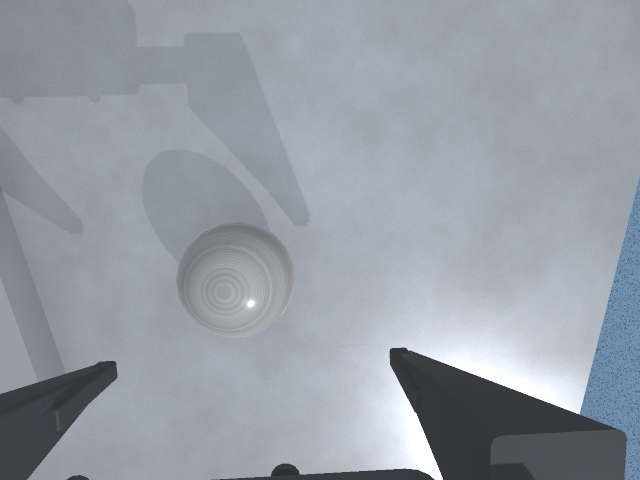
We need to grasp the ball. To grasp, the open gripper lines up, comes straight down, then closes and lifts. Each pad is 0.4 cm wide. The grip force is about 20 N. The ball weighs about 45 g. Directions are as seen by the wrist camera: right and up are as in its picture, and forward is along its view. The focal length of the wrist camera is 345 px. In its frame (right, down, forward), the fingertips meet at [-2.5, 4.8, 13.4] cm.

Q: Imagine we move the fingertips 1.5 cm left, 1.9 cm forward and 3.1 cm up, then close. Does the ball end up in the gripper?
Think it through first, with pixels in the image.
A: Open fingertips: [109, 283] and [348, 274]
Their height above the table: 3.2 cm
Way in: clear.
The fingers overlap it by 2.0 cm from their tips.
Width at the pads: 5.0 cm
Once gripped, the pads press on it about 10° from head-on.
Weight: about 45 g
Center of mass: [237, 278], 0.1 cm horizontally from the middle of where it's gripped
The pads can hold that.
Answer: Yes

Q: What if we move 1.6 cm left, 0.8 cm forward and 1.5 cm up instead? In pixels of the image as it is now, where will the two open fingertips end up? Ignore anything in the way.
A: [88, 326] and [346, 315]
